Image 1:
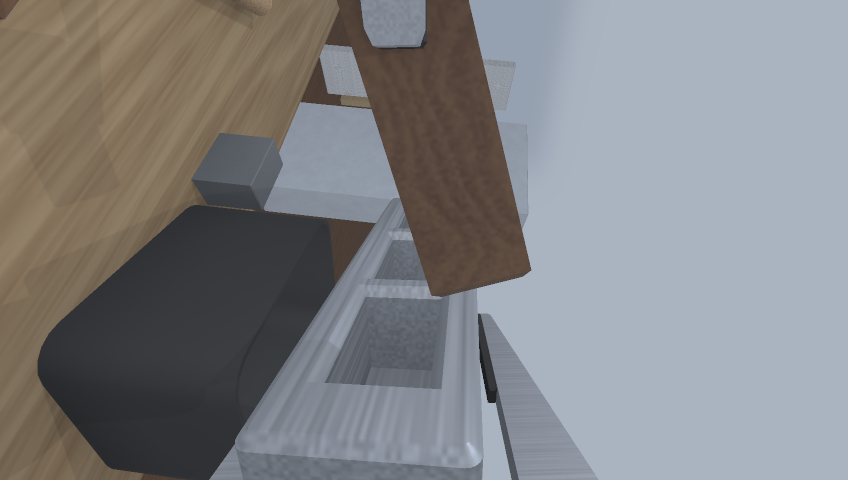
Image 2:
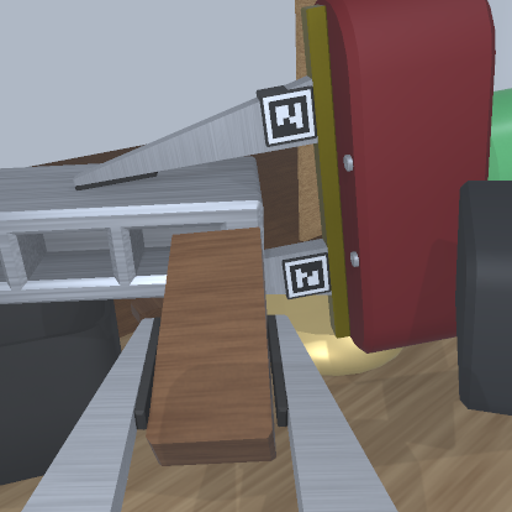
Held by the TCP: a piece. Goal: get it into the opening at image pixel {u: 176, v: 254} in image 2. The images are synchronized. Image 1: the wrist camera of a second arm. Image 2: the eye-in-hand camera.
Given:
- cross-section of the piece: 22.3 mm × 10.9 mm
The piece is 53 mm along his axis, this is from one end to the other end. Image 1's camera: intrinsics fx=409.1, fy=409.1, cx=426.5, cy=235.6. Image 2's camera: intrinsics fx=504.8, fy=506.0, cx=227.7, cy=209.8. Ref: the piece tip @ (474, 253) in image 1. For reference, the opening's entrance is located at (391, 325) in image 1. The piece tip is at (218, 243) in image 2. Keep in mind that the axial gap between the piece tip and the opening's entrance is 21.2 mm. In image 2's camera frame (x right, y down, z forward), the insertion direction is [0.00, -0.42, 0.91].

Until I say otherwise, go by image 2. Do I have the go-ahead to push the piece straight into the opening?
Not yet. Tilt the piece's tail end 16° towards the camera, pivoting on its tip. Turn it 4° clockwise, as seen from its tail end. Shift the piece 12 mm left and 17 mm away from the camera. Then guide it straight in.

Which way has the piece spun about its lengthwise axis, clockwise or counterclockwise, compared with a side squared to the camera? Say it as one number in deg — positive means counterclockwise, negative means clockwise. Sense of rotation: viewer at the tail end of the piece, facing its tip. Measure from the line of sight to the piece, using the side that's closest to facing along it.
9

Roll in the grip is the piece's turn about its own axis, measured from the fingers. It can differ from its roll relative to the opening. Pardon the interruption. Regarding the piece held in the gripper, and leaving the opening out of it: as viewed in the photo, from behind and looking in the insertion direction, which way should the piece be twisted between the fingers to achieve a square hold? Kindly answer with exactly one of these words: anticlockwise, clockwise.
clockwise
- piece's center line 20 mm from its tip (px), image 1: (432, 100)
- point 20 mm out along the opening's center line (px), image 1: (386, 224)
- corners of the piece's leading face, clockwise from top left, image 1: (440, 237), (497, 222), (522, 276), (441, 297)
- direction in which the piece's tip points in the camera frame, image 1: [0.28, 0.91, 0.30]
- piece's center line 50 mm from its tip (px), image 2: (213, 433)
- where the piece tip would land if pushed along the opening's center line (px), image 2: (219, 209)
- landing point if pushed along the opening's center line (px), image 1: (470, 383)
